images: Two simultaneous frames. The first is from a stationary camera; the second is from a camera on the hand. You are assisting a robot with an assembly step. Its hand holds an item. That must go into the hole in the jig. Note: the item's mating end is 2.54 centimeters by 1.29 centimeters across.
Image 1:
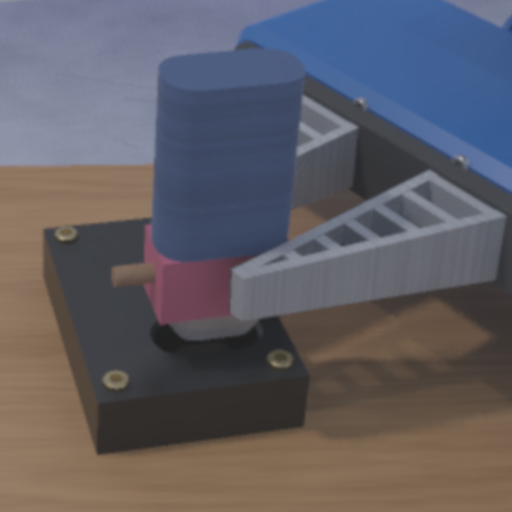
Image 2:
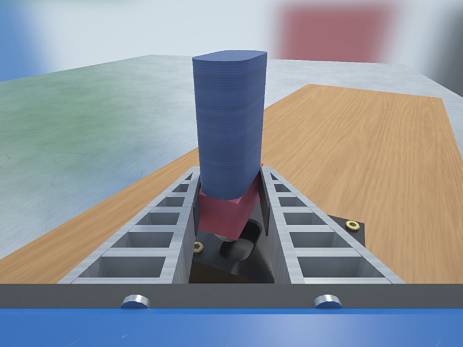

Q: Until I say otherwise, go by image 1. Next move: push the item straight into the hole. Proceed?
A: Not yet. Shift the item 1.4 mm left and 3.8 mm away from the camera. Then push it straight in.
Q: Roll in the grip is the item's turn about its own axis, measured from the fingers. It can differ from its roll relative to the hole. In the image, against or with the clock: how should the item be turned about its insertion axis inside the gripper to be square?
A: against the clock
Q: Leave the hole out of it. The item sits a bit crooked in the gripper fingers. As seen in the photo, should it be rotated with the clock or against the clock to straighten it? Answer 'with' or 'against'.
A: against
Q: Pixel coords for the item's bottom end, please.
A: [212, 325]
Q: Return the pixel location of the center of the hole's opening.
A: [206, 331]
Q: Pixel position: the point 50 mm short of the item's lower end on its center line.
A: [226, 146]
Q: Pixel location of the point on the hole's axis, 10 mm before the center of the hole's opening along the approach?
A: [208, 298]
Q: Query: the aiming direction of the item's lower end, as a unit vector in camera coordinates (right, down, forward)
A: [-0.02, 0.87, 0.49]
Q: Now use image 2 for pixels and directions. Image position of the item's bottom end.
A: [232, 226]
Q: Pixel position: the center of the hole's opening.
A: [240, 237]
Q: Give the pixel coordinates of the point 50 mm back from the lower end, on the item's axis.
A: [232, 116]
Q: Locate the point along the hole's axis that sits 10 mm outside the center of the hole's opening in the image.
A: [241, 220]
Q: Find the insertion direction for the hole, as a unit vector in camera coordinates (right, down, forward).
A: [0.00, 0.86, 0.50]
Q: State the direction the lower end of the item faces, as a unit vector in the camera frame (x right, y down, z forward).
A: [0.00, 0.86, 0.50]
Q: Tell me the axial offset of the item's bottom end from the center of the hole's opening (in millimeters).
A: 5.0 mm
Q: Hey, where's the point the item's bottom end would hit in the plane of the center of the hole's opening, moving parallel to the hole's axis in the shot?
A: [232, 235]
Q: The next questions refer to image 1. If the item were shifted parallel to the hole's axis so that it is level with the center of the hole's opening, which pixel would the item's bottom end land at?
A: [211, 341]
